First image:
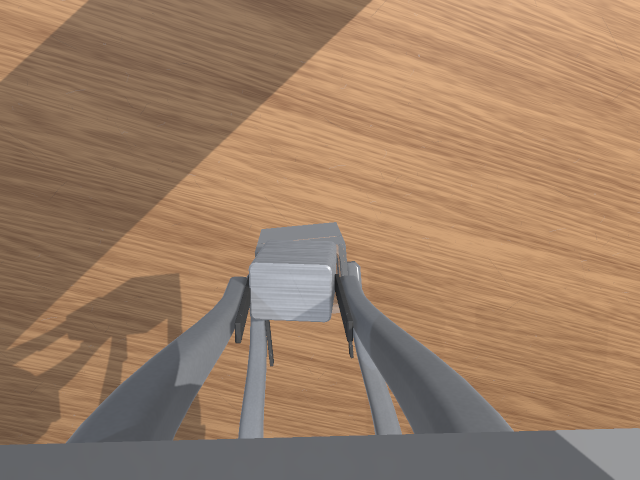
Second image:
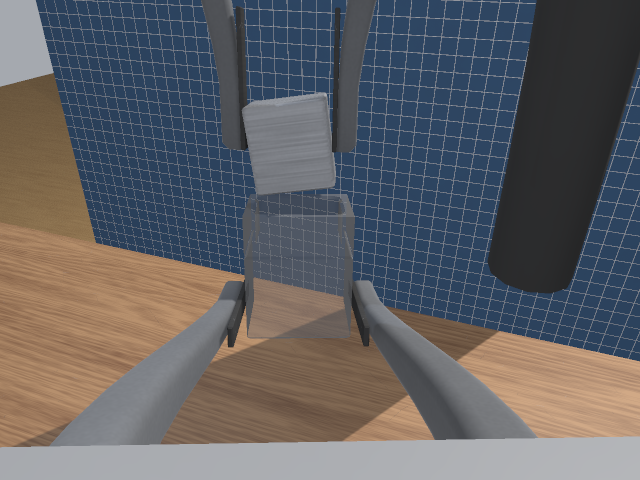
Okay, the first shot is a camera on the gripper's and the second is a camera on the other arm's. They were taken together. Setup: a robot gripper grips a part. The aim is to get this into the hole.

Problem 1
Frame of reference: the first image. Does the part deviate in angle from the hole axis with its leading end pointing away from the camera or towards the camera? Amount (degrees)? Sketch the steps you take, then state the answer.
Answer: Leading end at [300, 265]
20 mm back along its center line: [292, 287]
If it were straight, that would be at [301, 284]
The difference has a component of 2.2 px away from the camera
At about 3.32 px/mm, that's 2.2 / 3.32 = 0.7 mm
Its tail end leans asin(0.7 / 20) = 2° that way, so its leading end points towards the camera
Final answer: 2° towards
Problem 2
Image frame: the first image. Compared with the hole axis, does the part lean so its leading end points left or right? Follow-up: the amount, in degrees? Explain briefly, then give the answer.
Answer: Leading end at [300, 265]
20 mm back along its center line: [292, 287]
If it were straight, that would be at [301, 284]
The difference has a component of 9.7 px left
At about 3.49 px/mm, that's 9.7 / 3.49 = 2.8 mm
Its tail end leans asin(2.8 / 20) = 8° that way, so its leading end points right
Final answer: 8° right
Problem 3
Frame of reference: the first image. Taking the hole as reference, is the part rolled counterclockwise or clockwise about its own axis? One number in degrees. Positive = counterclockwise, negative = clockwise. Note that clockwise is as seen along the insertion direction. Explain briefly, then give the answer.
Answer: Across its leading end, its midline runs from [267, 264] to [334, 266]
Matched to the hole, that would run from [267, 267] to [334, 263]
So it's rolled about 5° clockwise
Final answer: -5
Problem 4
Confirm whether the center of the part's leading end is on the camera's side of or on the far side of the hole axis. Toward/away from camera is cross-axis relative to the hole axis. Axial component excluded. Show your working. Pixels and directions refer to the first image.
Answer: The first image: leading end at [300, 265], hole at [303, 282]
The second image: leading end at [297, 184], hole at [298, 204]
Let g be the gap along the axis, d the offset away from the first image's camera, and s the offset to the right in the first image
s ≈ -0.6 mm
In the first image it looks -5.7 mm out along the axis: 0.31 g + 0.95 d + 0.01 s = -5.7
In the second image it looks 6.1 mm out along the axis: 0.96 g - 0.27 d - 0.01 s = 6.1
Solving: g = 4.3 mm, d = -7.4 mm
Final answer: Camera's side
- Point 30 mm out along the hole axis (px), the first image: [305, 316]
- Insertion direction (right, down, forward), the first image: [-0.05, -0.23, 0.97]
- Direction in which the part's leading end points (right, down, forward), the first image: [0.08, -0.27, 0.96]
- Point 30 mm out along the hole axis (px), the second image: [298, 97]
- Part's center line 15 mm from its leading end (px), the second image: [290, 134]
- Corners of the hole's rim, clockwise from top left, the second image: [259, 196], [338, 196], [343, 214], [253, 213]
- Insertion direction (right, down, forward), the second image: [-0.01, 0.94, 0.34]
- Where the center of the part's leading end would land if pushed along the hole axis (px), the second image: [297, 197]
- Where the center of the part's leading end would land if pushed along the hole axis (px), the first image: [300, 261]
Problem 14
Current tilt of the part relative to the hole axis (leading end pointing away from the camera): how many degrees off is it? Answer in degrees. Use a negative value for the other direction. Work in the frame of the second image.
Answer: 2
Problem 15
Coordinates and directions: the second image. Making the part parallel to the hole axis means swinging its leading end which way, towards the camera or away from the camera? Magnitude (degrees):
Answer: 2° towards
